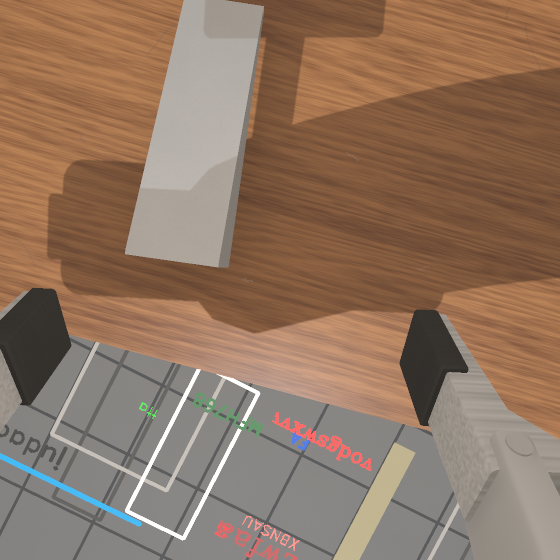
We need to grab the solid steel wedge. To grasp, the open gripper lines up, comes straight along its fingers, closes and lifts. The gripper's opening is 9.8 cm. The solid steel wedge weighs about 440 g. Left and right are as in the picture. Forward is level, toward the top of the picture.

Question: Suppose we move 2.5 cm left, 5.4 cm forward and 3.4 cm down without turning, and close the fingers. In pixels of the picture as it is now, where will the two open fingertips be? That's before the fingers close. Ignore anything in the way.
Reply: (43, 160) and (310, 176)

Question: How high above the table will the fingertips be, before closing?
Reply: 1.7 cm

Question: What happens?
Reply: It's held firmly, and lifts cleanly.

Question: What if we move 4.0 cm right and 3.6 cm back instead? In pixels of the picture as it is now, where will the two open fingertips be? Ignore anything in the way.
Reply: (204, 441) and (539, 458)

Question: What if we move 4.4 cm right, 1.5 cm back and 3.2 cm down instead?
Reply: (231, 348) and (494, 362)

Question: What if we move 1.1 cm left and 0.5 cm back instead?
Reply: (27, 335) and (368, 353)
